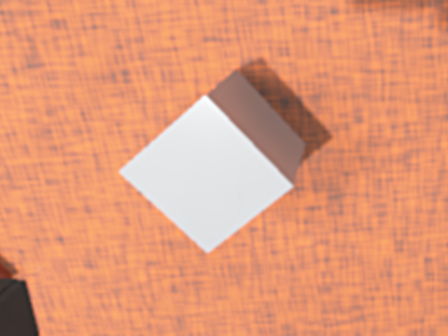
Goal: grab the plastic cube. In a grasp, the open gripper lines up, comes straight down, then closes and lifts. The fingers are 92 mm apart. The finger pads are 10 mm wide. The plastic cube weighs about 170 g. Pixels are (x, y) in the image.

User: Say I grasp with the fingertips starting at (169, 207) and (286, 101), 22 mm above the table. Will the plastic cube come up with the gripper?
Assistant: Yes
